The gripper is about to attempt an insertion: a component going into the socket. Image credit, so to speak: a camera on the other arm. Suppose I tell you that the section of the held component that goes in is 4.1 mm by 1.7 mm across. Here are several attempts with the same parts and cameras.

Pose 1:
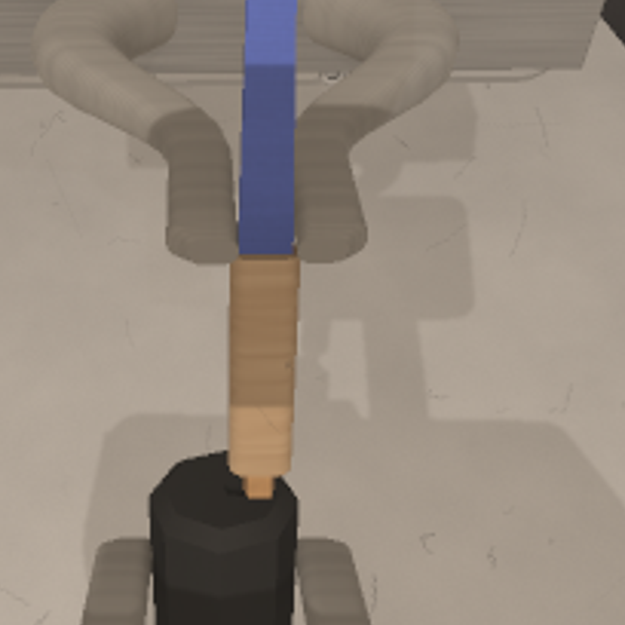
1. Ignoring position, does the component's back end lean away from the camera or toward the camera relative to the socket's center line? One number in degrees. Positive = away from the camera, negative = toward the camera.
0
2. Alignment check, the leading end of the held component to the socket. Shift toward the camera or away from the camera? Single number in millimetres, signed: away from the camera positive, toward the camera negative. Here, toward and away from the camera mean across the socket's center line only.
1.0
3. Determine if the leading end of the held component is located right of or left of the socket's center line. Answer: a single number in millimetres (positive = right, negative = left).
2.5
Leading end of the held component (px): (259, 493)

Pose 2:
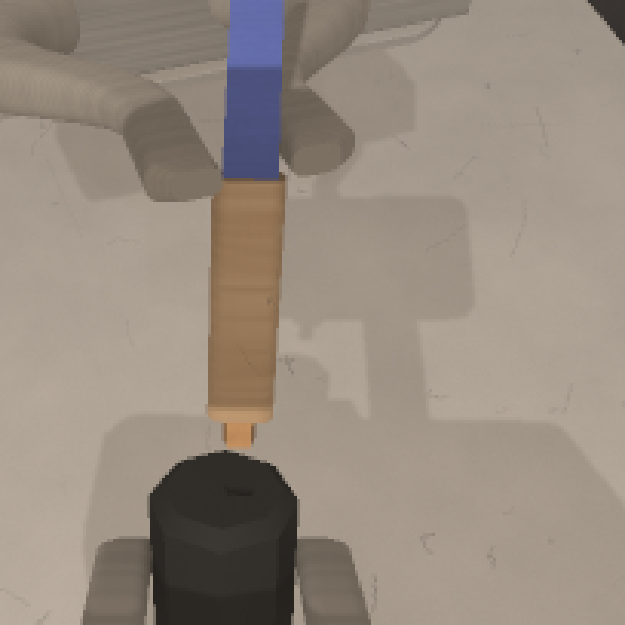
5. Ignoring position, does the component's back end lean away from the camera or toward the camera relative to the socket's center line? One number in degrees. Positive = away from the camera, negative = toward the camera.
3
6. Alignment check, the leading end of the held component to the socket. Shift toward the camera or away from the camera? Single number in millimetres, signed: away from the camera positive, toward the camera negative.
2.3
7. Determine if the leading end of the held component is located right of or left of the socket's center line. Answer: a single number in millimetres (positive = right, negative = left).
-0.2
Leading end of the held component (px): (238, 445)

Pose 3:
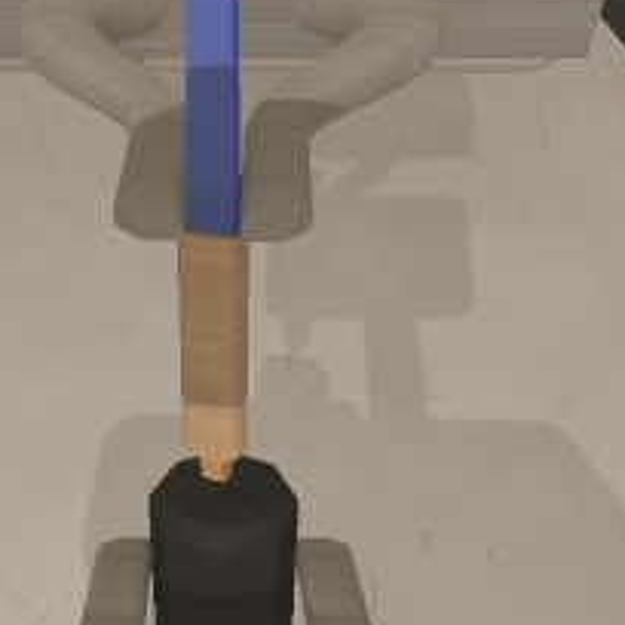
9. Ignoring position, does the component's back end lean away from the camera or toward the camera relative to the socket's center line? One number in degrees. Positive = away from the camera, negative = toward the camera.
0
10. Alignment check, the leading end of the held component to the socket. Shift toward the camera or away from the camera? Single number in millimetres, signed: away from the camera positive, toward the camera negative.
0.6
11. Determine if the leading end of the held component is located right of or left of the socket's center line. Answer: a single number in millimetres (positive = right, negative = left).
-3.3
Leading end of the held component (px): (214, 475)

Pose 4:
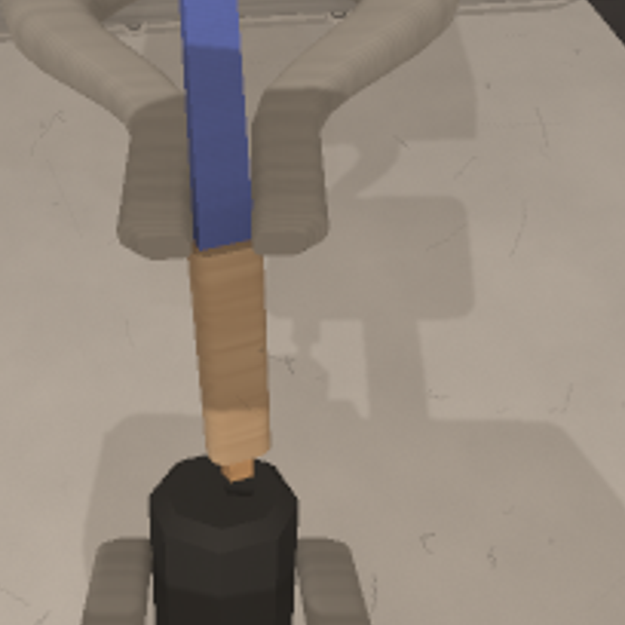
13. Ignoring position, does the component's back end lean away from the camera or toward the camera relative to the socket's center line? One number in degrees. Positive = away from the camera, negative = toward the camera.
-7
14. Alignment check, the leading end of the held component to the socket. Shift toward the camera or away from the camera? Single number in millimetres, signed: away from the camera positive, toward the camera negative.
1.3
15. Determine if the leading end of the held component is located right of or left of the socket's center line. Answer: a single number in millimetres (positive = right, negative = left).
0.0
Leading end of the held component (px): (240, 474)

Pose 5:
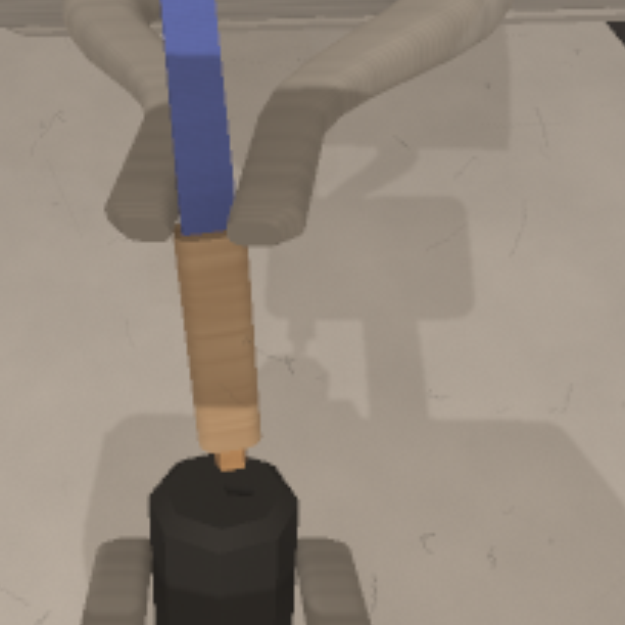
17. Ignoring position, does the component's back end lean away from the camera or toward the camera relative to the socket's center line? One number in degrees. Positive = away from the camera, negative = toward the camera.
-5
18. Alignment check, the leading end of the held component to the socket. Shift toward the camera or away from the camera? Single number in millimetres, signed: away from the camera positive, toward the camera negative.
0.1
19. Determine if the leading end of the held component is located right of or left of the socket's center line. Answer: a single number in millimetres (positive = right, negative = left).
-1.1
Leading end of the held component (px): (232, 465)

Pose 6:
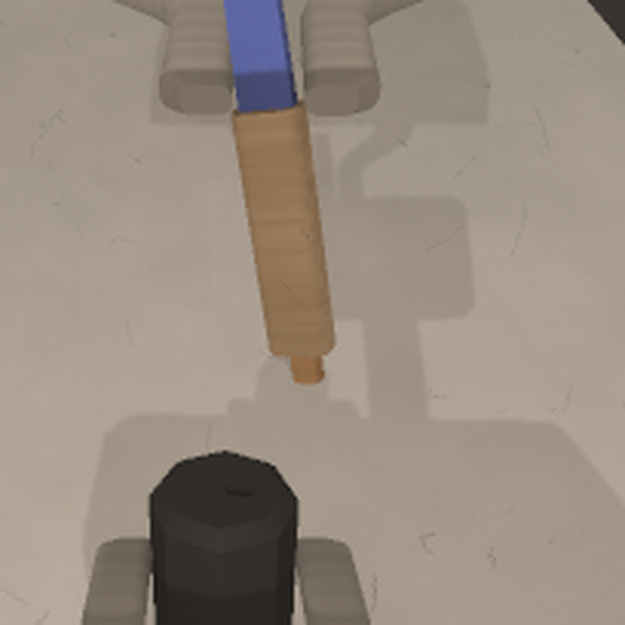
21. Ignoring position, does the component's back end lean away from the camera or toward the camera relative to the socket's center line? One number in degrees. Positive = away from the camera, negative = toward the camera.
0
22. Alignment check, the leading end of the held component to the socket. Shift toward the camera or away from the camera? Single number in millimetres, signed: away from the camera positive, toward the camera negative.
-2.0
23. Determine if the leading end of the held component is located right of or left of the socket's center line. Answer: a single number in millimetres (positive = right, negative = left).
8.1
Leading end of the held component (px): (307, 380)

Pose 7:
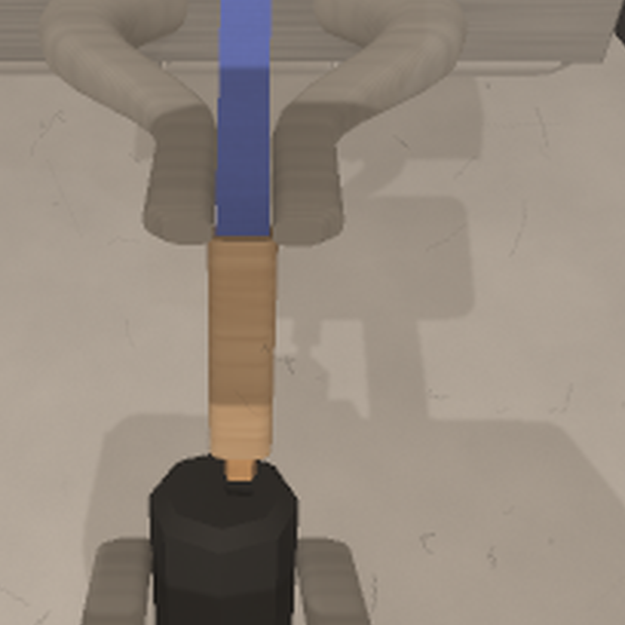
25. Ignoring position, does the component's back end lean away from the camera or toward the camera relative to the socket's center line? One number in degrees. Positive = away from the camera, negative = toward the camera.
0
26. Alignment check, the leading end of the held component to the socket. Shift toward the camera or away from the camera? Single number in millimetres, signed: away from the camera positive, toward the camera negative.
0.0
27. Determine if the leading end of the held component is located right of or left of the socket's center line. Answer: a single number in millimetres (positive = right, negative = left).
0.0
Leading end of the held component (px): (240, 477)

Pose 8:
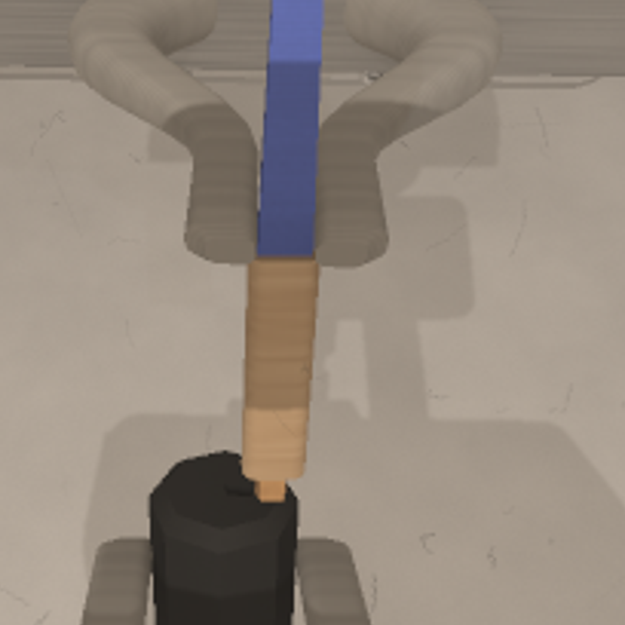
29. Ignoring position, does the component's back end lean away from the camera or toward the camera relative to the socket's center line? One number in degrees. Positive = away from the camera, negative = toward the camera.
0
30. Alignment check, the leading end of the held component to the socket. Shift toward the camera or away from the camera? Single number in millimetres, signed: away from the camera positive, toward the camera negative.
2.0
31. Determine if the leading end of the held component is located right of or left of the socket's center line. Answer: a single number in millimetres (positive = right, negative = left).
4.1
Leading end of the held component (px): (271, 497)
